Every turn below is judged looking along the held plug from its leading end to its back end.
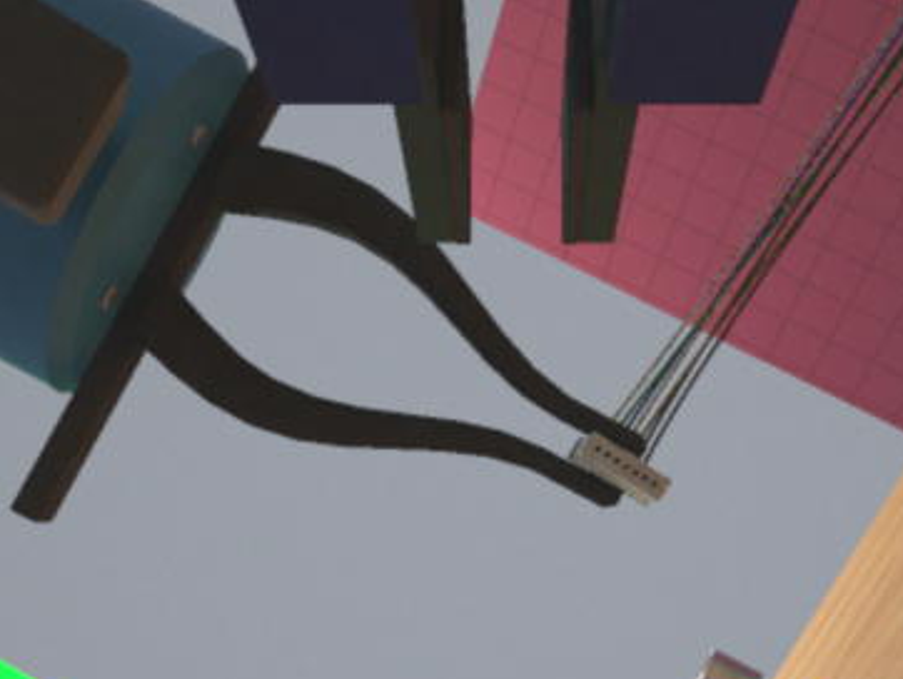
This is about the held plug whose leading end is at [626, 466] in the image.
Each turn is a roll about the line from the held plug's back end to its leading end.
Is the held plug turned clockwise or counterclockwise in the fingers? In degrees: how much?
4.0 degrees clockwise
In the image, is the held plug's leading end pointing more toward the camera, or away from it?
toward
